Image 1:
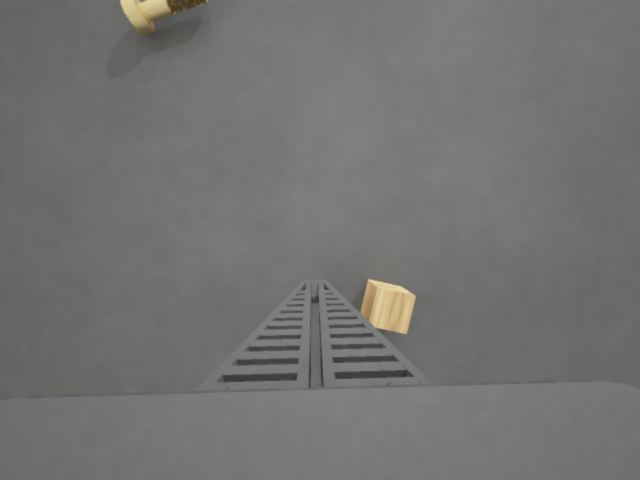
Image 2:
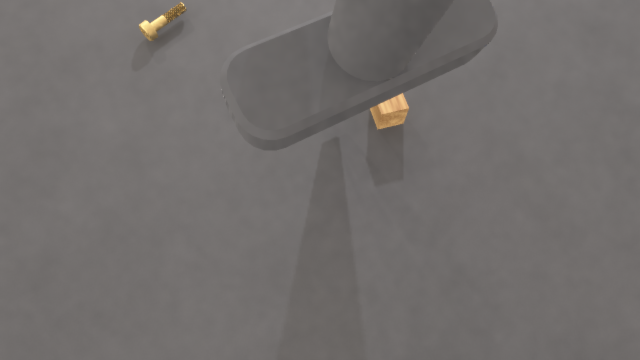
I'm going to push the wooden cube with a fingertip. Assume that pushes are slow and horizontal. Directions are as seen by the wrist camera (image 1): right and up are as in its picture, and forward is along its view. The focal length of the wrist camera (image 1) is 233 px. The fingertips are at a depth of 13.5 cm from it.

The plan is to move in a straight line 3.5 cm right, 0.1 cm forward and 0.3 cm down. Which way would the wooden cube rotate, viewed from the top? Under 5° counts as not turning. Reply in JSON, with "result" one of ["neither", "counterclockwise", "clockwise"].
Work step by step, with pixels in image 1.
The push goes from (314, 282) to (374, 286).
In image 1, it goes mostly right.
The center of mass is at (386, 304).
The push's line passes above the center of mass.
Pushing right, above the center of mass, turns it clockwise.
Answer: {"result": "clockwise"}

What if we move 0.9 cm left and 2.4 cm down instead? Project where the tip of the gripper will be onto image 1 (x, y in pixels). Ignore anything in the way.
(299, 324)
